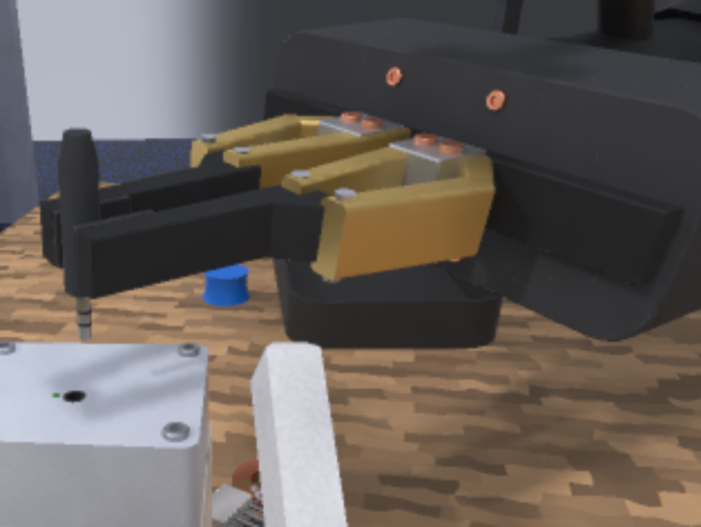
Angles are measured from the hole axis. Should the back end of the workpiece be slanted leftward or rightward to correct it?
It should be slanted leftward.
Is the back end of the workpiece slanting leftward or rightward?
It slants rightward.
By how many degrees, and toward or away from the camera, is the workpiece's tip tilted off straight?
6 degrees, away from the camera.
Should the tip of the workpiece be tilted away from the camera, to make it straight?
No
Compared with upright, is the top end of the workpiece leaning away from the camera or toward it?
toward
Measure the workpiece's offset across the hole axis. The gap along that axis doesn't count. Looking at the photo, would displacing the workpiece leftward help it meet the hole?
Yes
